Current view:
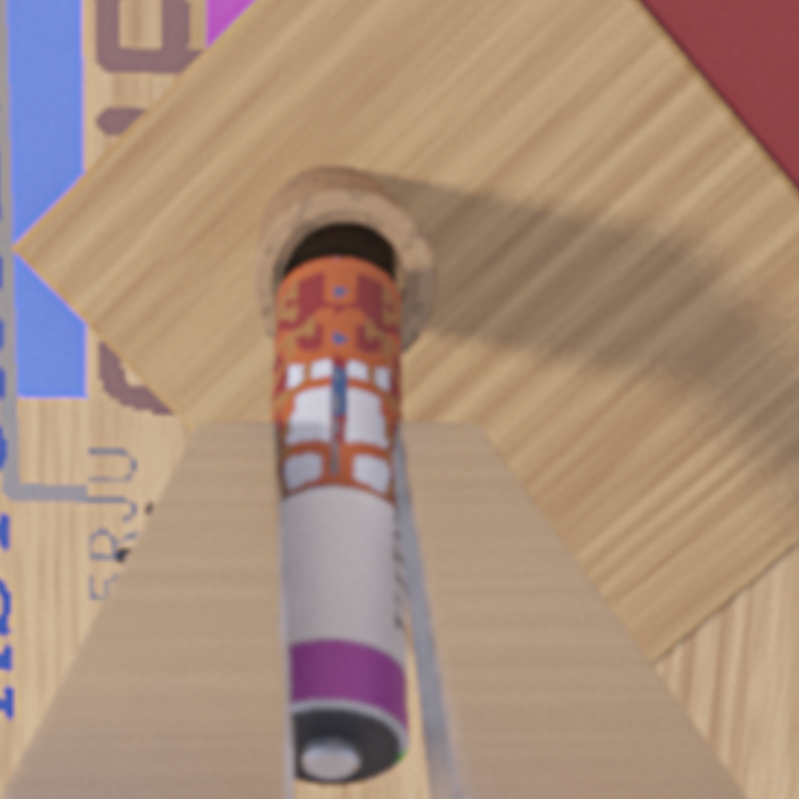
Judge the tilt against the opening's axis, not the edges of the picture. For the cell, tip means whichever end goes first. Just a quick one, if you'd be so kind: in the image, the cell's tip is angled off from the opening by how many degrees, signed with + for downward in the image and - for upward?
-33.8°

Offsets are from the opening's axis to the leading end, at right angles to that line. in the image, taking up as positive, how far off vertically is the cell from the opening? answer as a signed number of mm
-0.7 mm

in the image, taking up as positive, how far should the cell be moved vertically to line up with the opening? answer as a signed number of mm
+0.7 mm

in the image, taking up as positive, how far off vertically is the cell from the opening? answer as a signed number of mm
-0.7 mm

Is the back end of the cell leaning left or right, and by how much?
Left, 2.0°

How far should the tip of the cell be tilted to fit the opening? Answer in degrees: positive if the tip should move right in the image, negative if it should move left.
-2.0°

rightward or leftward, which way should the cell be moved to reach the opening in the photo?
rightward

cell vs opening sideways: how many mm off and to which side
0.8 mm, left
